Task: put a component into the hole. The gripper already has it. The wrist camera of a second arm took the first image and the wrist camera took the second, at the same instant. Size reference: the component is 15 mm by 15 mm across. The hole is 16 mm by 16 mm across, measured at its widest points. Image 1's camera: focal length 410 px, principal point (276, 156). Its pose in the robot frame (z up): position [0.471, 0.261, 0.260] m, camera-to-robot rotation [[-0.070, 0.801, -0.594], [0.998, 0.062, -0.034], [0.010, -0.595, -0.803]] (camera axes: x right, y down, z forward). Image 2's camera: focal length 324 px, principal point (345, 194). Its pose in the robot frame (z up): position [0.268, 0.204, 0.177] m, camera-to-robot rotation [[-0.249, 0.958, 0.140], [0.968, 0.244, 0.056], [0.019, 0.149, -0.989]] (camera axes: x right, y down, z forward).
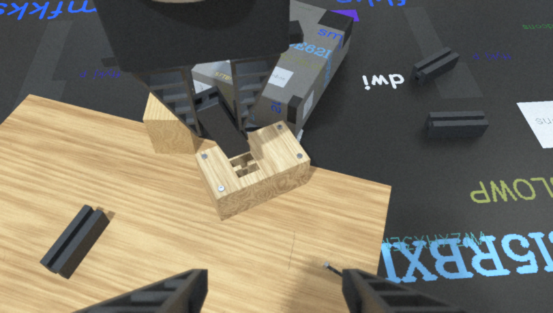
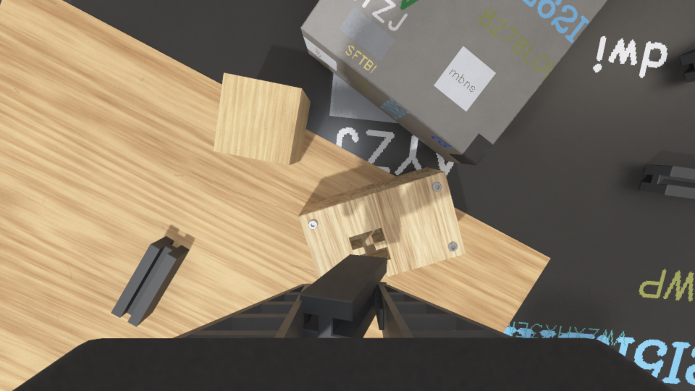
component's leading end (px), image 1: (238, 146)
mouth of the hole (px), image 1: (244, 165)
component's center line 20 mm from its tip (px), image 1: (224, 126)
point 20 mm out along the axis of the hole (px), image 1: (242, 147)
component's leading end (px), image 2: (368, 274)
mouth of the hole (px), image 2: (369, 248)
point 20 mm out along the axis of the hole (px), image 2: (374, 263)
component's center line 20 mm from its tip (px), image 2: (353, 292)
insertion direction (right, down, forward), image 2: [-0.02, -0.15, 0.99]
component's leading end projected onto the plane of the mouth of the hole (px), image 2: (363, 254)
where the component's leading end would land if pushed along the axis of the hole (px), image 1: (240, 168)
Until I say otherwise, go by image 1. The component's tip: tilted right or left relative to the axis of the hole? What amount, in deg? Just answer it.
20° right
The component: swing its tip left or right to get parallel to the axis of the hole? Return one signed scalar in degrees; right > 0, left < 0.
-20
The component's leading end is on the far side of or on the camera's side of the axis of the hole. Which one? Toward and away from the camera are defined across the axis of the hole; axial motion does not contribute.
camera's side
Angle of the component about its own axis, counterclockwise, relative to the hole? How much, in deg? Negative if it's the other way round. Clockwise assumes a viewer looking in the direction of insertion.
-17
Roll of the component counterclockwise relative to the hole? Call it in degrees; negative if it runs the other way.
-17
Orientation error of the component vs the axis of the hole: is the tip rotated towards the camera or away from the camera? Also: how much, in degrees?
3° towards
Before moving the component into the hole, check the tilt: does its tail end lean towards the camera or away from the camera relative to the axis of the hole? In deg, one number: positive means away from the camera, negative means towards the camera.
3
